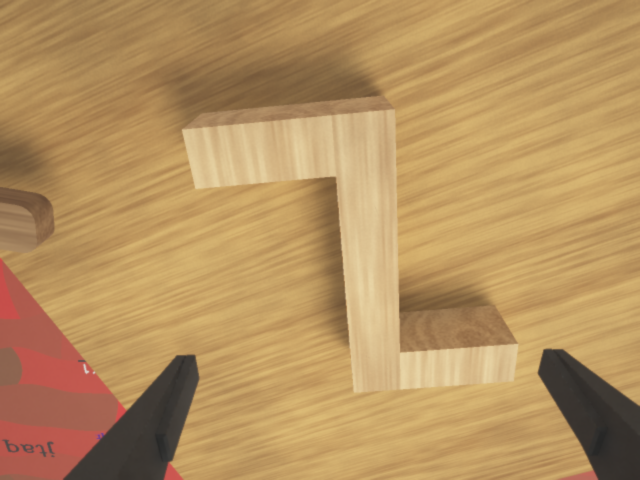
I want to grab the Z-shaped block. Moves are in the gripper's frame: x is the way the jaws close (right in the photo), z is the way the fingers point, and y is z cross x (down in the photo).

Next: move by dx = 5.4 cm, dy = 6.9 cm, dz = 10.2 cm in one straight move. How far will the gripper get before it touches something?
About 12.7 cm
